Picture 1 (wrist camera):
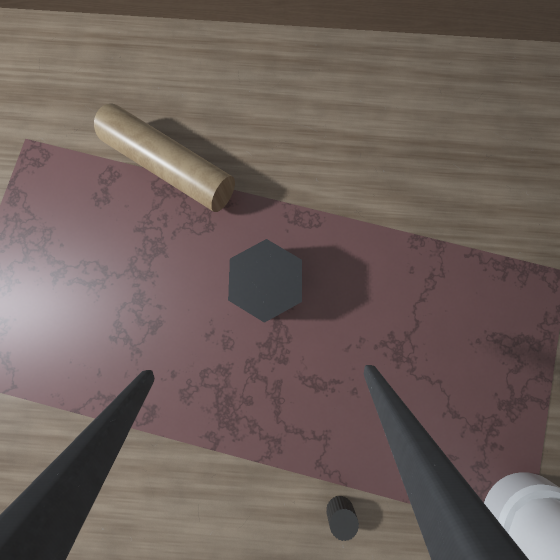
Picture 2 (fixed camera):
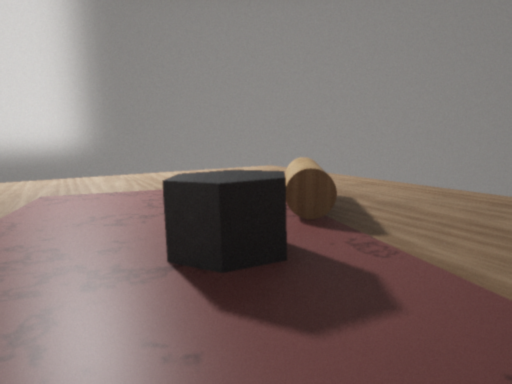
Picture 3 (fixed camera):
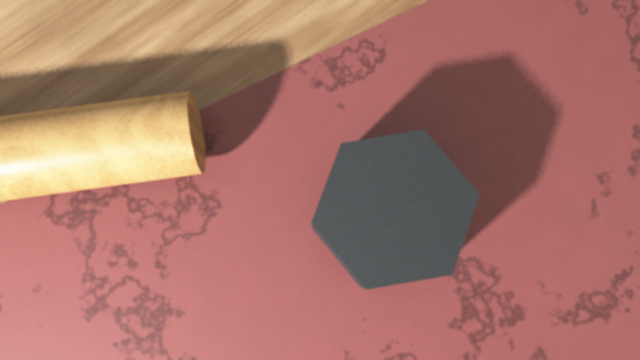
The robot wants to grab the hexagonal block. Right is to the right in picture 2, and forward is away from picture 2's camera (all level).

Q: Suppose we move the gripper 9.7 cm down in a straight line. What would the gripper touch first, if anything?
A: Nothing
